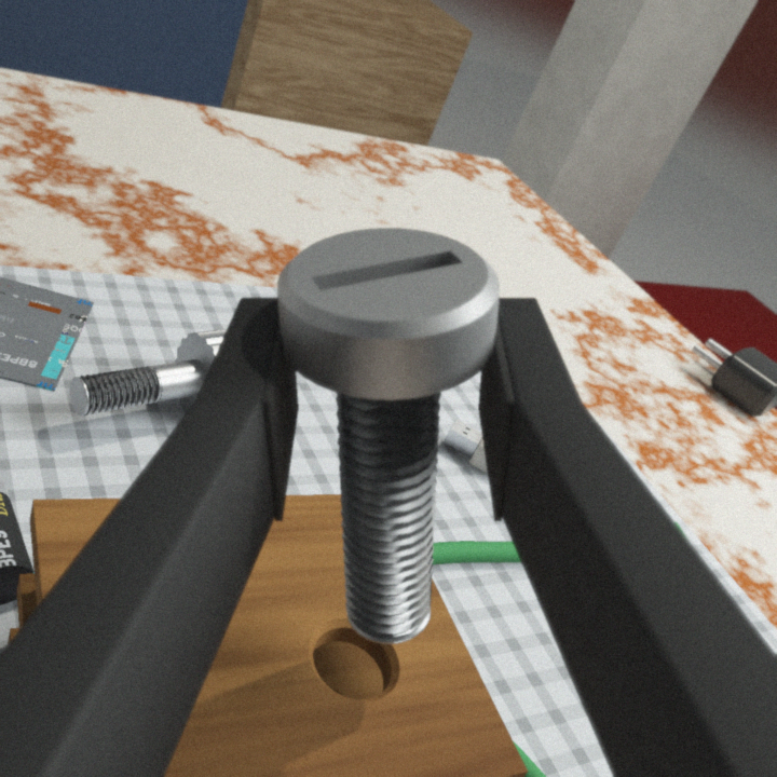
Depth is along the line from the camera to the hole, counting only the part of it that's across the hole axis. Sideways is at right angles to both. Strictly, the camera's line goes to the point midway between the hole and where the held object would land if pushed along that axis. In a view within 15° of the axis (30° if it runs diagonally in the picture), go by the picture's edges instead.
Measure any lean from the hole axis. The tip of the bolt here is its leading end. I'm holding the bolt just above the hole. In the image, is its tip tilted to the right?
Yes

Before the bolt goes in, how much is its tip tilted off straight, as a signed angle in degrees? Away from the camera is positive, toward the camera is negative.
+9°

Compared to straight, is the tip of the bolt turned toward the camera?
No

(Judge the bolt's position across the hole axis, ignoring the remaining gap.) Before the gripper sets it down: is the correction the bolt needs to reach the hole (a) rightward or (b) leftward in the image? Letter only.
b

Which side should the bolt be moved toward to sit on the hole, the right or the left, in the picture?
left

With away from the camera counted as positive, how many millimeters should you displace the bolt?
0.8 mm
